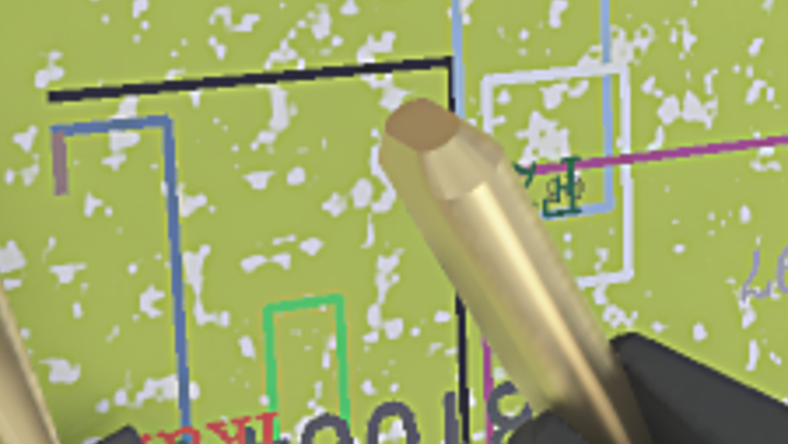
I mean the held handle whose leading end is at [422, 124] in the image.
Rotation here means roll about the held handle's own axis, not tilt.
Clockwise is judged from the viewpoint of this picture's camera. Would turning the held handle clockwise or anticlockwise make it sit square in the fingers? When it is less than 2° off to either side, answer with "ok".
Anticlockwise
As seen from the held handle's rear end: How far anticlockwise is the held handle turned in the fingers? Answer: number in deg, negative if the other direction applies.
5
